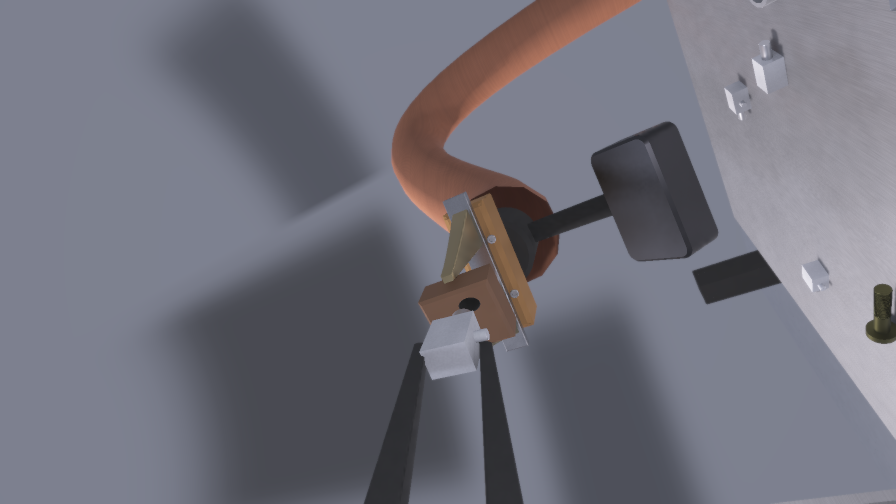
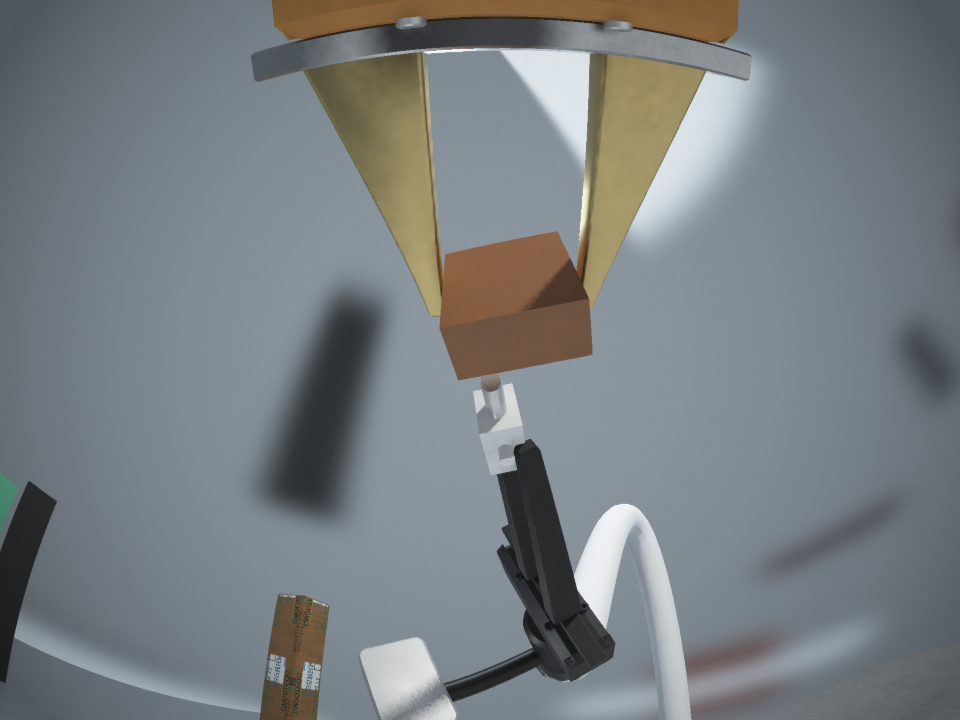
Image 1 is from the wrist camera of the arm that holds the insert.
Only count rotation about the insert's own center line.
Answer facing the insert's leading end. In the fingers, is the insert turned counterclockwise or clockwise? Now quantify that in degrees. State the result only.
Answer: clockwise, 18°
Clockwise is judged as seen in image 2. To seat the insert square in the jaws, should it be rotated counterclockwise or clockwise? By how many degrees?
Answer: counterclockwise, 18°
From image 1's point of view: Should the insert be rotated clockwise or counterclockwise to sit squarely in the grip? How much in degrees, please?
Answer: clockwise, 18°
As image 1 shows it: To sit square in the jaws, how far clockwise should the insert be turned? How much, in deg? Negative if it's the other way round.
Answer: +18
